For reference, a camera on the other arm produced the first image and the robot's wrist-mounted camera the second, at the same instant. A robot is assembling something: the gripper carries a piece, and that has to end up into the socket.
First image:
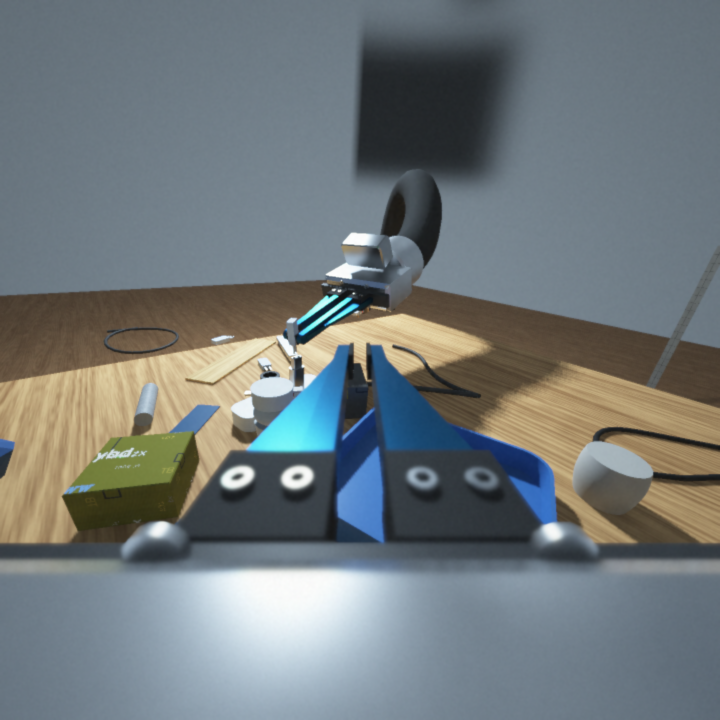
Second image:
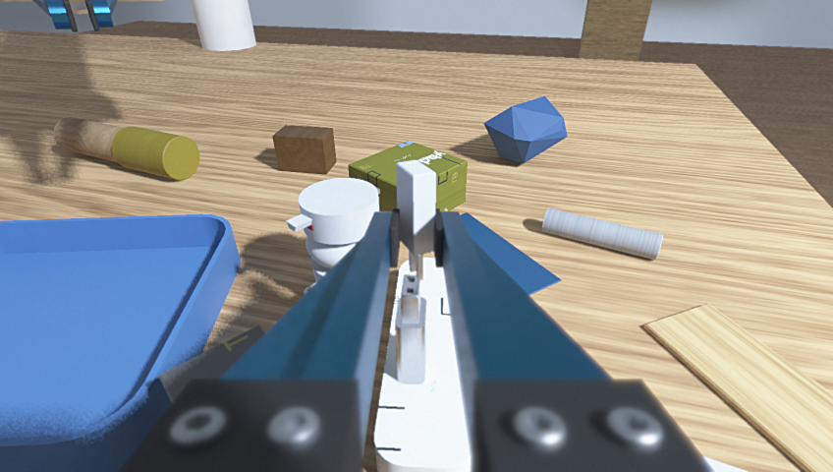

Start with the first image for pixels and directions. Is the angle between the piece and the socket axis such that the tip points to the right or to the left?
right

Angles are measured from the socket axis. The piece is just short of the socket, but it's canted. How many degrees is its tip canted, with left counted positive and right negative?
-4.3°

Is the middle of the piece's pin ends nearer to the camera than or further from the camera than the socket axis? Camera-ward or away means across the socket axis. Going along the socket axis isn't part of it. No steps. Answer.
further

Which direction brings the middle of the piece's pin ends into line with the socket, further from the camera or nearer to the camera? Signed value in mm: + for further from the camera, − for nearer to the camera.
-1

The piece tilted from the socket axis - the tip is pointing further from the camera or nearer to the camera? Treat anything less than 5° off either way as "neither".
neither

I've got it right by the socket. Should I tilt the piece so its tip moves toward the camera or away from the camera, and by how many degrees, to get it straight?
Tip toward the camera, 3.9°

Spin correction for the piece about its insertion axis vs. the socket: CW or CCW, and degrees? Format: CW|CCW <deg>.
CW 28.3

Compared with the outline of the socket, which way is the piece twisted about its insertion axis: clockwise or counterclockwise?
It's twisted counterclockwise.

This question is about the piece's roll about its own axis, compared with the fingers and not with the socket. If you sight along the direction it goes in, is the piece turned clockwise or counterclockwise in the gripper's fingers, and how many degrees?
Counterclockwise, 24.7 degrees

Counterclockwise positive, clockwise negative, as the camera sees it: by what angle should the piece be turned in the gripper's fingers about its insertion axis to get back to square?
-24.7°

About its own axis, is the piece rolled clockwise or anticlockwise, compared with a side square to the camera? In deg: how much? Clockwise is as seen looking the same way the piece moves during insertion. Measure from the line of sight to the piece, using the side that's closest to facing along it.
Unclear from this view: probably between 30.0° clockwise and 35.0° anticlockwise. I'd look again from closer, or from another side.
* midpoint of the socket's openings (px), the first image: [296, 356]
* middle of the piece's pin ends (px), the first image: [295, 352]
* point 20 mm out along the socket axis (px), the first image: [295, 336]
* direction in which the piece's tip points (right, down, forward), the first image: [-0.01, 0.88, 0.47]
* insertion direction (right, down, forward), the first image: [-0.06, 0.92, 0.39]
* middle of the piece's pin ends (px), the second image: [416, 274]
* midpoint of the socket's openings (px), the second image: [410, 284]
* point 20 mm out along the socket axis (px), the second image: [409, 226]
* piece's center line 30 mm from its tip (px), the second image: [415, 176]
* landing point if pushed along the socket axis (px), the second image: [416, 284]
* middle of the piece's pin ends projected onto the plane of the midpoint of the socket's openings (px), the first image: [295, 356]
